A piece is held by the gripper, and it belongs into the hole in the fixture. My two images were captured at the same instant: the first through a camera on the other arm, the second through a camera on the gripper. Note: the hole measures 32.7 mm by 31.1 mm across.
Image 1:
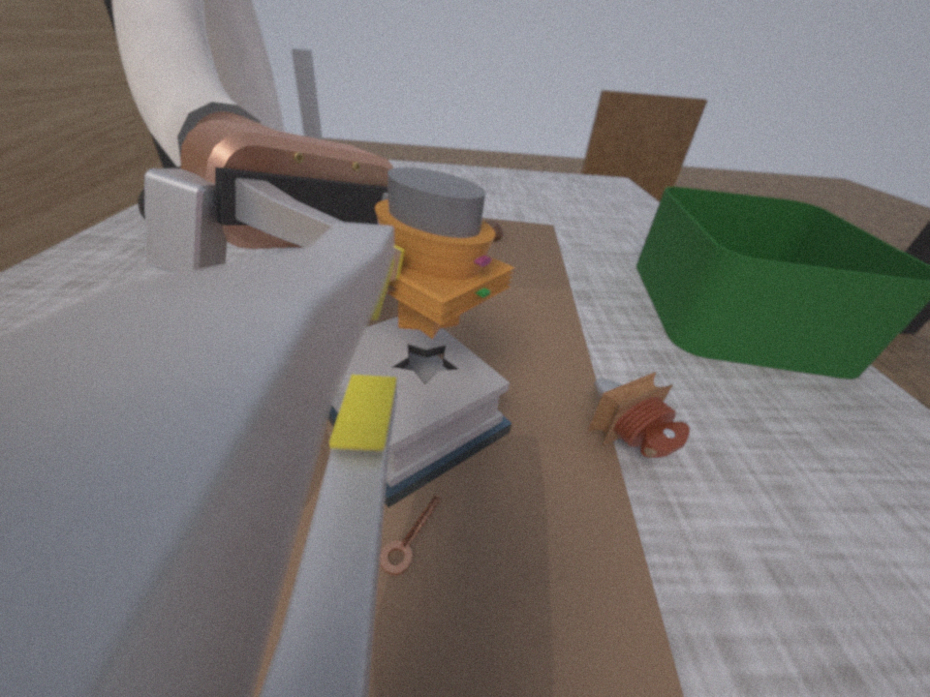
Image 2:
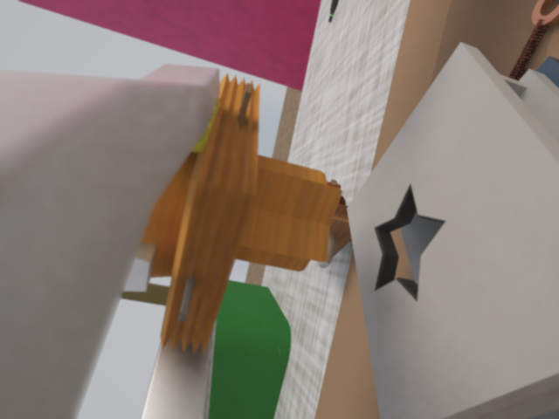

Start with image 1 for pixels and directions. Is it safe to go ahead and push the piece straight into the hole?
No. Twist the piece 10.7 deg clockwise, as seen from its rear end. Then push it straight in.
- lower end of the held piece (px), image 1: (427, 321)
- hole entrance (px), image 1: (426, 361)
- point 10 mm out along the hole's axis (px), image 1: (426, 346)
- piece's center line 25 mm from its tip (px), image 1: (429, 275)
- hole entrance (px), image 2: (401, 244)
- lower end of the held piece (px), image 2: (319, 223)
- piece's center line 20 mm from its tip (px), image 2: (248, 207)
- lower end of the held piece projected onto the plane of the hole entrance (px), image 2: (401, 242)
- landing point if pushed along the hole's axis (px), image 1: (426, 361)
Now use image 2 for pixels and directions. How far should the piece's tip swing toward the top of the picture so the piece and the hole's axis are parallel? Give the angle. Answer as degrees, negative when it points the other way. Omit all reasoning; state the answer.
-0.4
